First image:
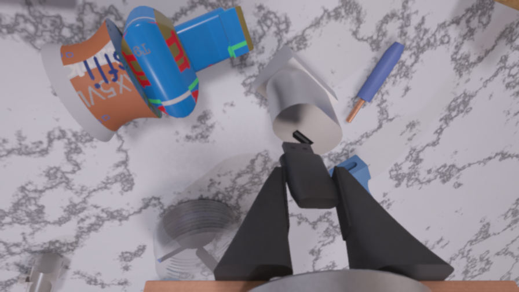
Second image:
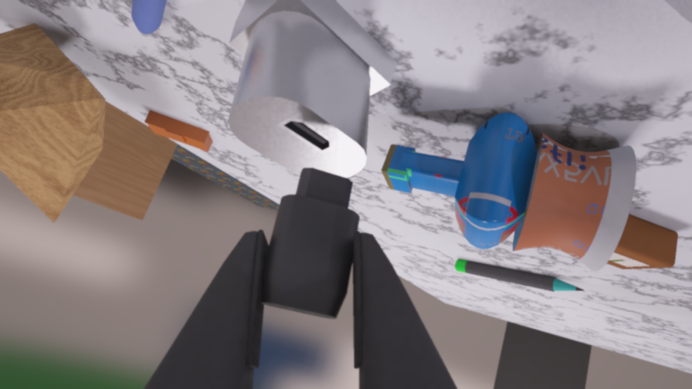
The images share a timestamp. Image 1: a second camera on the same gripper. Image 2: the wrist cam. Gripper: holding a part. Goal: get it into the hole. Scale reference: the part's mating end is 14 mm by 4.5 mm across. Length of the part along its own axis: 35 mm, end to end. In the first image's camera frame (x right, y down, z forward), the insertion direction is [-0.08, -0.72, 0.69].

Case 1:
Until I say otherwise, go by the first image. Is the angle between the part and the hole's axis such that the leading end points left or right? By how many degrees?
6.5° left
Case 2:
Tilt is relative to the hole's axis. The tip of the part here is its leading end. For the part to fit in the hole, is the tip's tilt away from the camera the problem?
Yes
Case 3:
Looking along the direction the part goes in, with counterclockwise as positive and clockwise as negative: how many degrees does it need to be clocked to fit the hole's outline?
-30.3°
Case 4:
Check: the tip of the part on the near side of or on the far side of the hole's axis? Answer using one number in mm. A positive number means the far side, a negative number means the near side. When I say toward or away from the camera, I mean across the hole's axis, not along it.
-6.0
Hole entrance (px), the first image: [302, 138]
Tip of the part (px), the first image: [295, 145]
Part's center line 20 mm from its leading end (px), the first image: [307, 175]
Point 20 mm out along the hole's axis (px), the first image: [309, 168]
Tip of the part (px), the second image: [327, 175]
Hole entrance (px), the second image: [309, 135]
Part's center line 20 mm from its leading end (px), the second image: [312, 247]
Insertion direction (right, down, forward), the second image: [0.08, -0.88, 0.47]
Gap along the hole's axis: 9.1 mm
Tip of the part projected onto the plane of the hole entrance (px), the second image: [331, 147]
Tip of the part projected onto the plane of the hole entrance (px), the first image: [292, 132]
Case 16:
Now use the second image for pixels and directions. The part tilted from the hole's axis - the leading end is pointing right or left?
Right
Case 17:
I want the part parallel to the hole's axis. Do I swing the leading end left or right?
Left
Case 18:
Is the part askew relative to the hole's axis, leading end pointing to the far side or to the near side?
Near side
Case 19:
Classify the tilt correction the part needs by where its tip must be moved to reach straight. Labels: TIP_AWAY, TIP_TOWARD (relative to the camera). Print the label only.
TIP_AWAY
